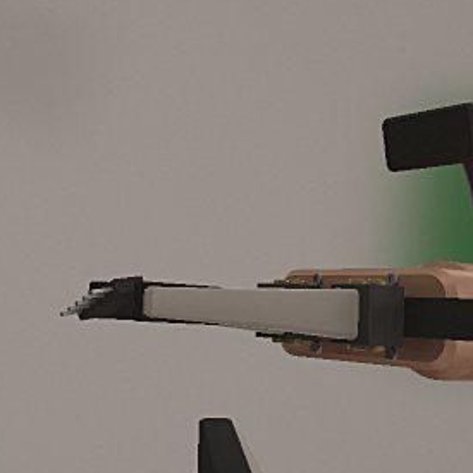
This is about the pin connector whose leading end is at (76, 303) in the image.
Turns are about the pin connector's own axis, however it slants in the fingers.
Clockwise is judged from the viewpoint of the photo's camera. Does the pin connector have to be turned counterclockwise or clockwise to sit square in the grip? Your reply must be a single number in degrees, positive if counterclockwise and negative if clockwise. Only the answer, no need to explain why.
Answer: -25.8
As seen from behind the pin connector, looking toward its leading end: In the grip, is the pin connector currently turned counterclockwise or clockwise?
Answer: Clockwise
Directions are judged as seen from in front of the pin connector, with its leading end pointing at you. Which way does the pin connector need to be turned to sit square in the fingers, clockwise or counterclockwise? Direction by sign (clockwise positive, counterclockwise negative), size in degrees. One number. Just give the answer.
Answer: 25.8
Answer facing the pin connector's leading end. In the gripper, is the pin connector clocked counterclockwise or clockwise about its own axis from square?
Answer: Counterclockwise
